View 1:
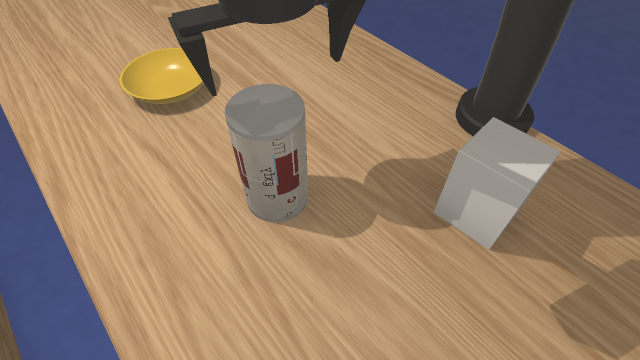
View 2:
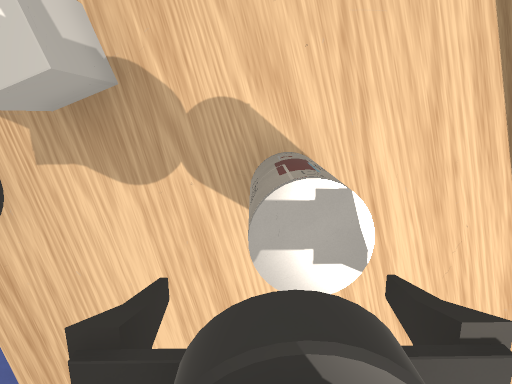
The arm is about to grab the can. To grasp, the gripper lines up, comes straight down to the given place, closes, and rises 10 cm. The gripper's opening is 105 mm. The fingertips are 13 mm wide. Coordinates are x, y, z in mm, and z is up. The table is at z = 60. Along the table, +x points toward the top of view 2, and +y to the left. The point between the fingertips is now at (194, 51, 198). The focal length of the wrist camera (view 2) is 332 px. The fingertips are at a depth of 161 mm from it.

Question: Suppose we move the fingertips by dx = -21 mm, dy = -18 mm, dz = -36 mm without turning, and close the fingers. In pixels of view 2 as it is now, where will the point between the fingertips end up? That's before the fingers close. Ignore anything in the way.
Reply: (303, 288)

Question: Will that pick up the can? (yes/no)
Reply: no

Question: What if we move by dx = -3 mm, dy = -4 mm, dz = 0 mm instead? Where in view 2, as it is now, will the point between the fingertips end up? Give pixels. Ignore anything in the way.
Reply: (285, 292)

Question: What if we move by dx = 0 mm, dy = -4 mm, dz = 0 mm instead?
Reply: (286, 286)

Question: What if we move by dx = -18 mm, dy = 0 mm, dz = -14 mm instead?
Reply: (275, 304)

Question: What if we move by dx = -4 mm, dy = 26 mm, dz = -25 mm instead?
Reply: (227, 271)

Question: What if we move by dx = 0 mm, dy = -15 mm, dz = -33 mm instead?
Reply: (299, 258)

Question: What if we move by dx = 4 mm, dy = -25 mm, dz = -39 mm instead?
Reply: (314, 248)

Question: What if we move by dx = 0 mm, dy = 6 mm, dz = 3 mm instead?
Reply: (266, 289)

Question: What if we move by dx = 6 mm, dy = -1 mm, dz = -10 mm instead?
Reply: (278, 267)
